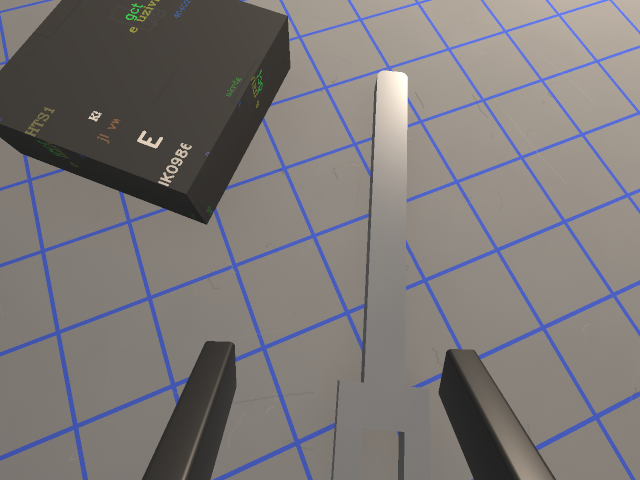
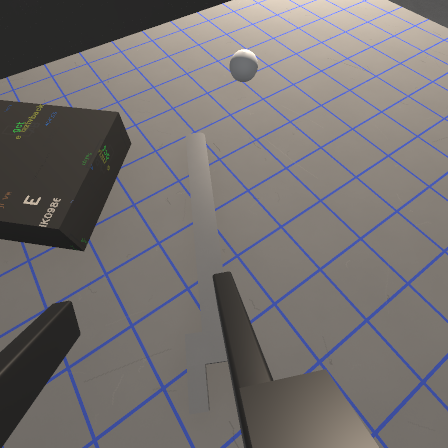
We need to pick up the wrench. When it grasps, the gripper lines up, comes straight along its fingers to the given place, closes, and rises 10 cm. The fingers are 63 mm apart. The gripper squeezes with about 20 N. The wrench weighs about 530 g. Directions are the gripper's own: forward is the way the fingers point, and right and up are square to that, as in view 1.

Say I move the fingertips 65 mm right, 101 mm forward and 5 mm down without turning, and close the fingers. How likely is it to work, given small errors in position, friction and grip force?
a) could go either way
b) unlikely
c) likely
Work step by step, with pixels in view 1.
Open fingertips: [388, 257] and [498, 261]
Their height above the table: 9 mm
Way in: a finger hits the wrench at [387, 278].
Answer: b
